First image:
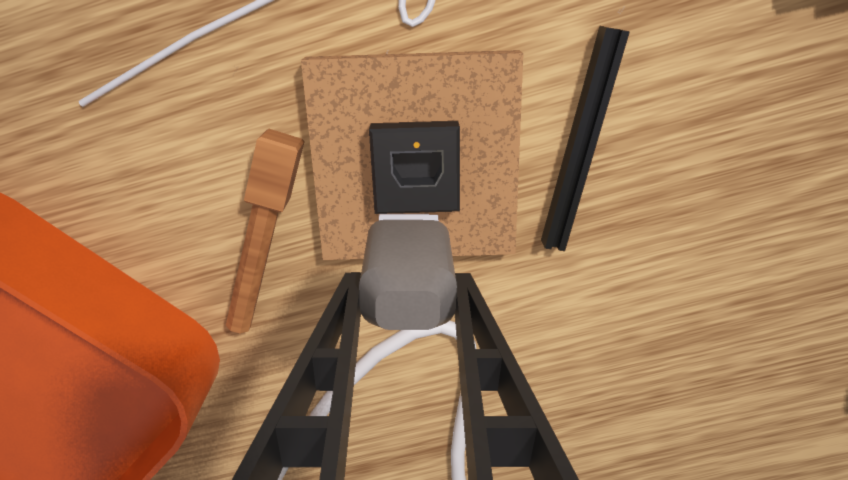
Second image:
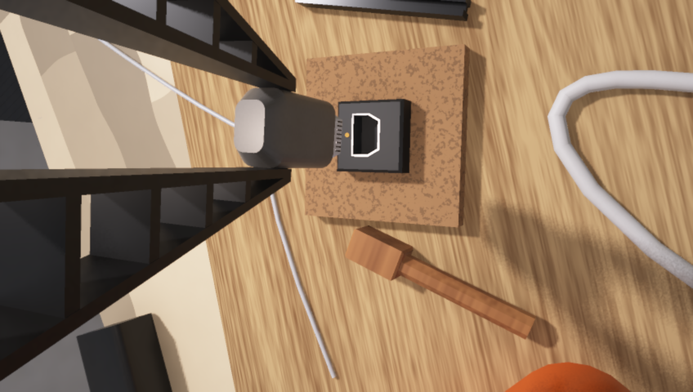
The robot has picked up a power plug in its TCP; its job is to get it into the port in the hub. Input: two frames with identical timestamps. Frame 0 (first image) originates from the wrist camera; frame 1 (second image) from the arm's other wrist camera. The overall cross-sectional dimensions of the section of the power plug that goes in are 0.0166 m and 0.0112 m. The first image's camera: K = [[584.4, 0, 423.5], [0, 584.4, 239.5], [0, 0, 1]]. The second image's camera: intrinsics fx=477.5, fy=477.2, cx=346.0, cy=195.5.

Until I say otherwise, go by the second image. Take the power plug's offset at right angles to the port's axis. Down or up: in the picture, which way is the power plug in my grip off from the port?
down
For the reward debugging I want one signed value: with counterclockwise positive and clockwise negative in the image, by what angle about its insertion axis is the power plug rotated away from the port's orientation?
-3°
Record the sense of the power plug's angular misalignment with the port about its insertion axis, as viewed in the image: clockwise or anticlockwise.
clockwise
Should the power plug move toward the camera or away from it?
away
